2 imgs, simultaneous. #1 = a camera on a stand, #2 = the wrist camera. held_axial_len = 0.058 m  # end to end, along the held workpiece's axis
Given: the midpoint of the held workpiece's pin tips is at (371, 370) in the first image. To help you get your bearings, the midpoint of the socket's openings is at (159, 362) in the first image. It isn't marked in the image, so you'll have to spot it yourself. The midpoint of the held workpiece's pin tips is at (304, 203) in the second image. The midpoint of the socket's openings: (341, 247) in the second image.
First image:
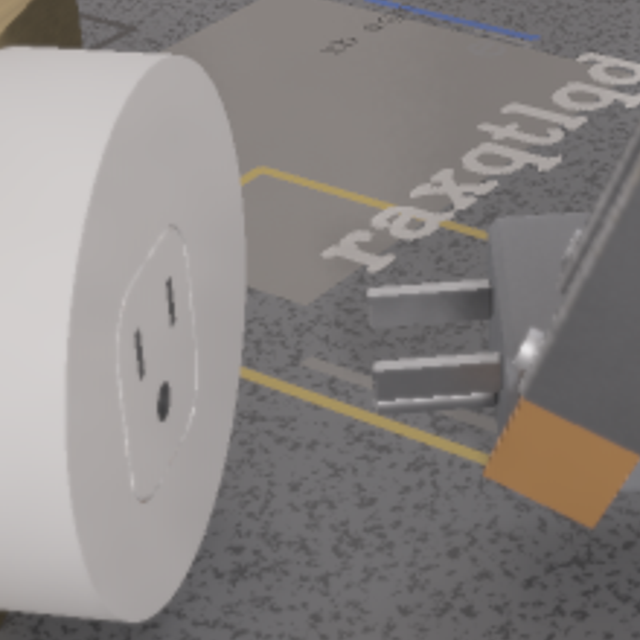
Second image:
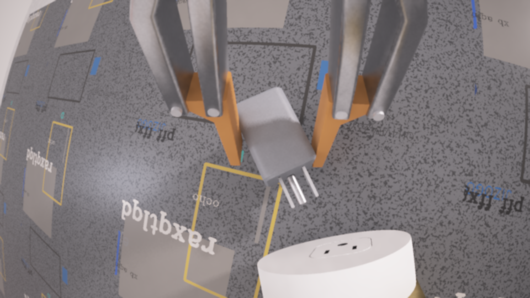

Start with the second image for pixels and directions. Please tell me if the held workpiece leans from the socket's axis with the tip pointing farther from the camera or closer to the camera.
closer

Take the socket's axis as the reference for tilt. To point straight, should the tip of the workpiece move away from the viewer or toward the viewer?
away
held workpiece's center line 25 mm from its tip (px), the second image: (283, 159)
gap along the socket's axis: 23.4 mm

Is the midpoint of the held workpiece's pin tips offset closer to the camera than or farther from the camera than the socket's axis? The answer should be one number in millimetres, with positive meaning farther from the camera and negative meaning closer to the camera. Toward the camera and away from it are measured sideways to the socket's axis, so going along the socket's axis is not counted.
11.5

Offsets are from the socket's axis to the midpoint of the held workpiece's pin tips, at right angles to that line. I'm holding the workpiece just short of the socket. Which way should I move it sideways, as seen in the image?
Right.
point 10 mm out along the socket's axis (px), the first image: (236, 368)

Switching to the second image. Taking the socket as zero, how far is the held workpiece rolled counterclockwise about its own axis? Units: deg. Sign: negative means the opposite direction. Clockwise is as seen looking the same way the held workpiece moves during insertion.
18
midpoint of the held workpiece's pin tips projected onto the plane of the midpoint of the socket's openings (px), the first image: (201, 357)
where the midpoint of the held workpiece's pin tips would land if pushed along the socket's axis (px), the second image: (312, 247)

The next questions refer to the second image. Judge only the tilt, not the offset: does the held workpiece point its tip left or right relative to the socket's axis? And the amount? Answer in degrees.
15° right

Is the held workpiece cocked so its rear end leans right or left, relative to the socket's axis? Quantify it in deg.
15° left
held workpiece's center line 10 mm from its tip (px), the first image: (447, 364)
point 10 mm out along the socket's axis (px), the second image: (338, 226)
